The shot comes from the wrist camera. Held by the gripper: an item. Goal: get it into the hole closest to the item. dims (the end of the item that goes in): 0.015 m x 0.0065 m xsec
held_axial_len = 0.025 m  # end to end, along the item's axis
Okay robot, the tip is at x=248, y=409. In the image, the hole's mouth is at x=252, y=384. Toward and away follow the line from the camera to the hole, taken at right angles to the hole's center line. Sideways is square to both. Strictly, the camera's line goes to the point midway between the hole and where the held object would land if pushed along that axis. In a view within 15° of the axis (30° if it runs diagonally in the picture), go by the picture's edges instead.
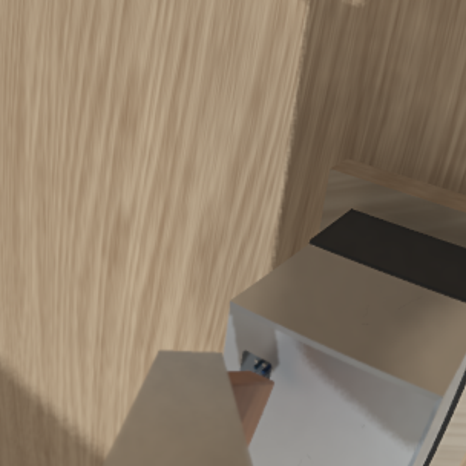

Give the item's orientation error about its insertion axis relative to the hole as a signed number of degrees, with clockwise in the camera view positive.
-4°
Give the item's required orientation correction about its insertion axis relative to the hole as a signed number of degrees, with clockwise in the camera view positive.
4°
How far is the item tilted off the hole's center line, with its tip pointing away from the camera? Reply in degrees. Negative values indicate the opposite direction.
+30
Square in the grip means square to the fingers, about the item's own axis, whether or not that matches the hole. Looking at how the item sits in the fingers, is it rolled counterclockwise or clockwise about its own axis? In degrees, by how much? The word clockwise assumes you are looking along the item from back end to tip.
1° clockwise
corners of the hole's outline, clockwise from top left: x=243, y=348, x=272, y=364, x=262, y=416, x=234, y=401
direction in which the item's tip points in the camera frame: [0.47, 0.39, 0.79]
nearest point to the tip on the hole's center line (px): x=233, y=401
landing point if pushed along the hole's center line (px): x=267, y=391
